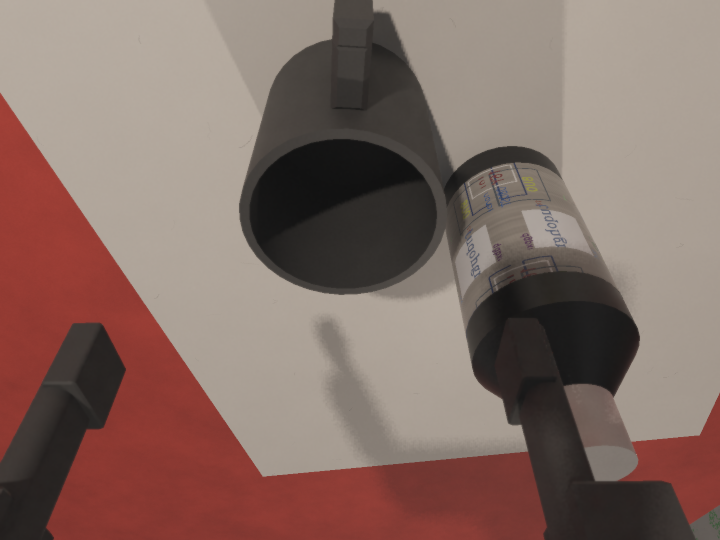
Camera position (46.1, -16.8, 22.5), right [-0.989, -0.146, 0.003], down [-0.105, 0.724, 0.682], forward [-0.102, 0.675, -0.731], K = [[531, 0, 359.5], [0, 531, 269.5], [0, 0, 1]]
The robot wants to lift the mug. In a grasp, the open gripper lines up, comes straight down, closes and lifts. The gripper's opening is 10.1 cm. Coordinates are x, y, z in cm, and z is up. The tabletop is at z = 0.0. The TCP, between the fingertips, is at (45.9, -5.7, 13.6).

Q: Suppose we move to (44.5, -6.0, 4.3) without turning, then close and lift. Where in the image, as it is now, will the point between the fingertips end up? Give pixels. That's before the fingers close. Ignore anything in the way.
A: (360, 156)

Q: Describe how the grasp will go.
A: It's held firmly, and lifts cleanly.
